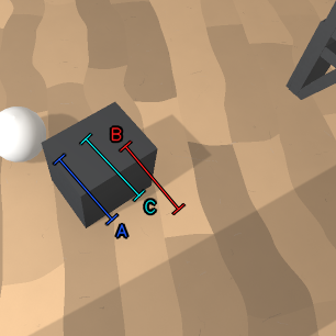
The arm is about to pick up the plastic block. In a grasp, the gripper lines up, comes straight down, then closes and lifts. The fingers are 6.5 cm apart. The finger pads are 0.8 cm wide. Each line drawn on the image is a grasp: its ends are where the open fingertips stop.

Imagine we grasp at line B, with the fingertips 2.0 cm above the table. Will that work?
No.
